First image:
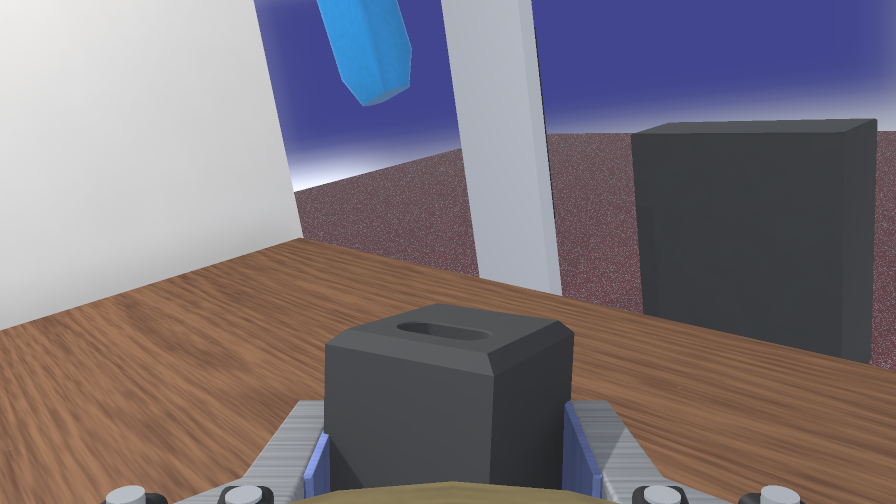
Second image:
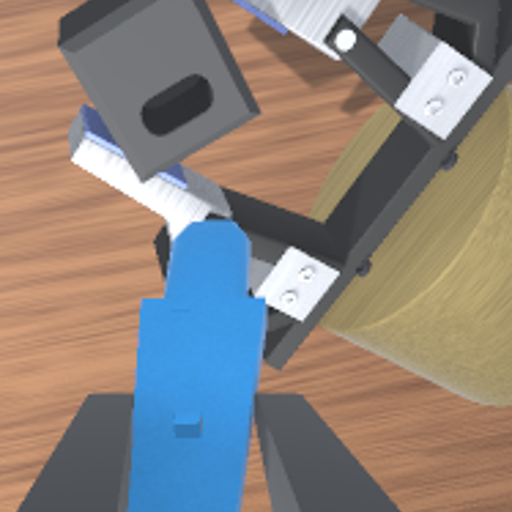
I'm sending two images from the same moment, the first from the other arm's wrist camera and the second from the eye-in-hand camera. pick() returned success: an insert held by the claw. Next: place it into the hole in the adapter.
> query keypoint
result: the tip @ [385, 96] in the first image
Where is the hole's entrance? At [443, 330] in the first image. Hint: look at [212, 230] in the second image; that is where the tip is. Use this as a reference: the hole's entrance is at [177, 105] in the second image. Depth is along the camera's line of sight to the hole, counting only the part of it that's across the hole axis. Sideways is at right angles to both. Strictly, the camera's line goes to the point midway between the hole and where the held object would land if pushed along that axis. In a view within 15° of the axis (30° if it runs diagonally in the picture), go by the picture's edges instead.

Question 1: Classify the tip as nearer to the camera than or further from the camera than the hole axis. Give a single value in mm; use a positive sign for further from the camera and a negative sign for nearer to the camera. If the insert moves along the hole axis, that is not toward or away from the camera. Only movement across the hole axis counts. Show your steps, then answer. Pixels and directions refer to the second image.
The second image: tip at [212, 230], hole at [177, 105]
The first image: tip at [385, 96], hole at [443, 330]
Let g be the gap along the axis, d the offset away from the second image's camera, and s the offset to the right in the second image
s ≈ -2.4 mm
In the second image it looks 22.4 mm out along the axis: 0.27 g + 0.96 d + 0.02 s = 22.4
In the first image it looks 33.7 mm out along the axis: 0.97 g - 0.18 d - 0.14 s = 33.7
Solving: g = 36.8 mm, d = 13.0 mm
Answer: 13.0
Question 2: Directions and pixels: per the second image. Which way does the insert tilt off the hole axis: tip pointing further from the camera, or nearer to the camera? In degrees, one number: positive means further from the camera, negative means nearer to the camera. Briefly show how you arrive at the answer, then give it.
Tip at [212, 230]
50 mm back along its center line: [189, 449]
If it were straight, that would be at [267, 377]
The difference has a component of 52.2 px further from the camera
At about 5.93 px/mm, that's 52.2 / 5.93 = 8.8 mm
Its rear end leans asin(8.8 / 50) = 10° that way, so its tip points nearer to the camera
Answer: -10
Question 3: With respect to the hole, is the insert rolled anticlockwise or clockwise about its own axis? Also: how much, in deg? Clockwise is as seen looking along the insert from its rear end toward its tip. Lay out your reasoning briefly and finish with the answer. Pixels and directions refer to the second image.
Across its tip, its midline runs from [187, 230] to [238, 229]
Matched to the hole, that would run from [190, 238] to [235, 221]
So it's rolled about 23° clockwise
Answer: Clockwise, 23°
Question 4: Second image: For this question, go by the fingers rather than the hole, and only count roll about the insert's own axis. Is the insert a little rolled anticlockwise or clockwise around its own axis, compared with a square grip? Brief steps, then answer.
Across its tip, its midline runs from [187, 230] to [238, 229]
Square in the fingers, that would run from [187, 228] to [238, 231]
So it's rolled about 6° anticlockwise
Answer: Anticlockwise
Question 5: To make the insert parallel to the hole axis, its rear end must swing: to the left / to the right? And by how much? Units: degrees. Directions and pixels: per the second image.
Right, 16°
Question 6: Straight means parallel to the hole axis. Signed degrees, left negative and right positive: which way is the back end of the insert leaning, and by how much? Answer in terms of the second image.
-16°
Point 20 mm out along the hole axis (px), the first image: [448, 209]
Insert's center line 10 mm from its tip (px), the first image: [364, 29]
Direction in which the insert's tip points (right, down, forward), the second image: [0.10, -0.73, 0.67]
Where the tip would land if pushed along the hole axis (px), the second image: [188, 165]
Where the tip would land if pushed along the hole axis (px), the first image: [379, 340]
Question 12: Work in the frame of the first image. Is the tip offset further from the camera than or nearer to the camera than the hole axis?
Nearer
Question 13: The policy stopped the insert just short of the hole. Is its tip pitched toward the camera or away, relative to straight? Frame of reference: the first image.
Its tip is pitched toward the camera.
